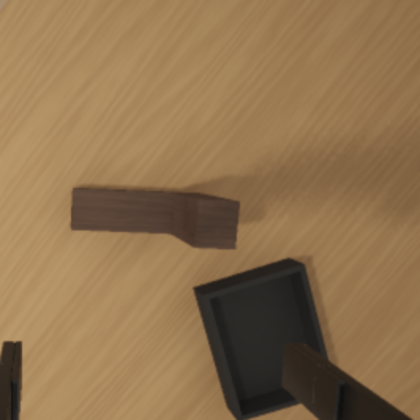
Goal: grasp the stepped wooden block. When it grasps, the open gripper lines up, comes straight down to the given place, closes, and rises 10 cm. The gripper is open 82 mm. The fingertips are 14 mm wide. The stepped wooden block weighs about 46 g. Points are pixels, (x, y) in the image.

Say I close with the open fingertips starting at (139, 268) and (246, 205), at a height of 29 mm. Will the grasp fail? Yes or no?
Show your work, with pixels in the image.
Way in: clear.
The fingers overlap it by 40 mm from their tips.
They only catch its edge, so the first finger pushes it aside.
Answer: Yes
